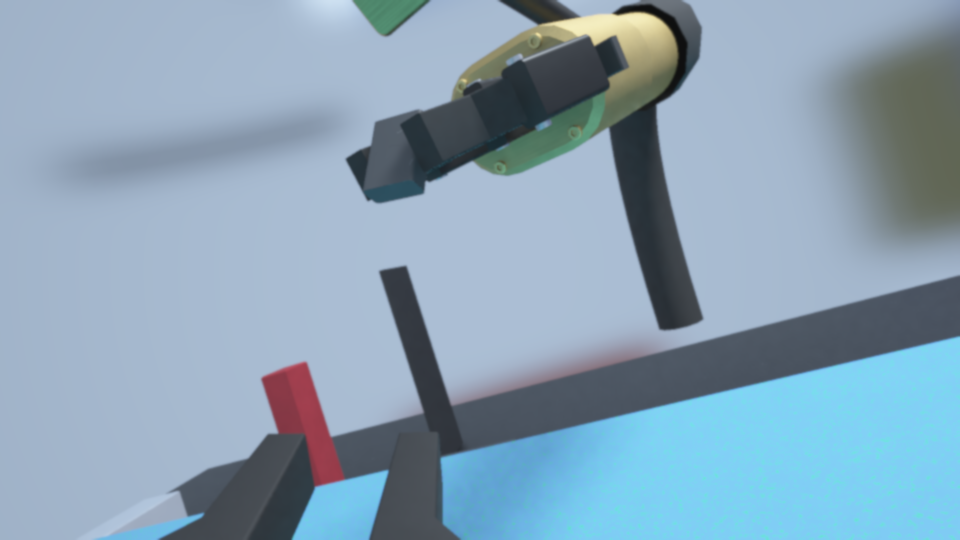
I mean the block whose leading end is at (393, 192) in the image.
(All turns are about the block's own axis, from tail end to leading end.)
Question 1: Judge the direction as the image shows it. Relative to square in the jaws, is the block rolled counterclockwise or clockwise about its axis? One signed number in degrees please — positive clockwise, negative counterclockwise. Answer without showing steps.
16.9
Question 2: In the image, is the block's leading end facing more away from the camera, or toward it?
Toward
